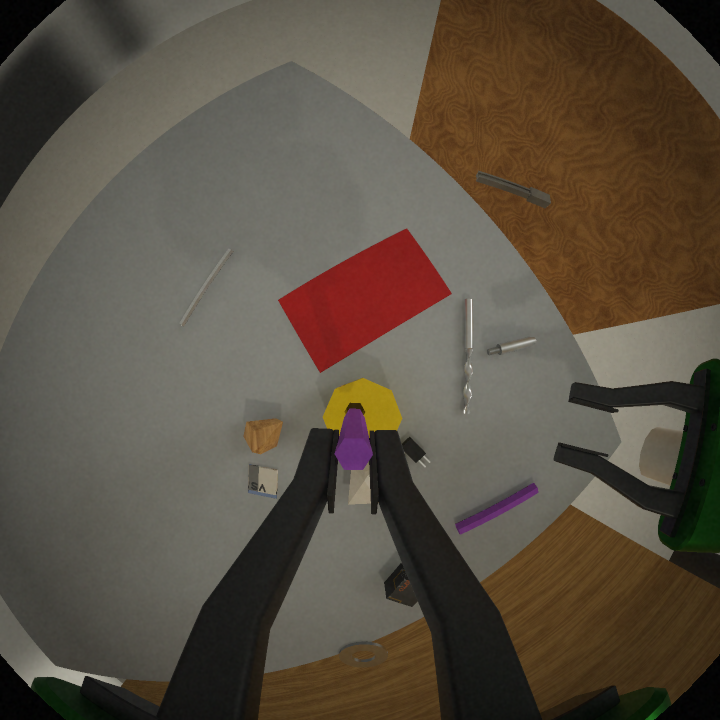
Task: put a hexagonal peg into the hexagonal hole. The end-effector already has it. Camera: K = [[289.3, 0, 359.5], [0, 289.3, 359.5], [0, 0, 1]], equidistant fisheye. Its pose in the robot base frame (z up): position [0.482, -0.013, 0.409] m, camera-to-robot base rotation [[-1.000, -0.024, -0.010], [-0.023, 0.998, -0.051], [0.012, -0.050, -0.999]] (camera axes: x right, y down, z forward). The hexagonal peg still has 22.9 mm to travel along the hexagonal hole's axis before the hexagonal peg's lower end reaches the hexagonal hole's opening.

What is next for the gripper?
It's lined up and straight, so slide it straight in.

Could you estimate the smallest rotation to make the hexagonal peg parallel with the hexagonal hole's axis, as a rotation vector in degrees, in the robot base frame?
[0, 0, 0]

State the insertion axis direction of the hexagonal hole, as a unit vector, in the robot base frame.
[0.00, 0.00, -1.00]

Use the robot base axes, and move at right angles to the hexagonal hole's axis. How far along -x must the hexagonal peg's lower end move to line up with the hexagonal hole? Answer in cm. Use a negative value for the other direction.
0.01

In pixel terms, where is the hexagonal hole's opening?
(354,411)

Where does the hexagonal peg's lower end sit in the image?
(354,417)

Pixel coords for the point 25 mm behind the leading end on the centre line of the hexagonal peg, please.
(354,424)

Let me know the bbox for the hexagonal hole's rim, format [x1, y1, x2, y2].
[344, 402, 364, 421]

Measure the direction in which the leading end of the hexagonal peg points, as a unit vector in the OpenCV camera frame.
[-0.02, 0.05, 1.00]

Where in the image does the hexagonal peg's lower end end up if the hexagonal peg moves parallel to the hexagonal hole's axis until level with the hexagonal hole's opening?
(354,412)

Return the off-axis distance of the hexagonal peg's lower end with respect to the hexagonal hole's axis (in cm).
0.04
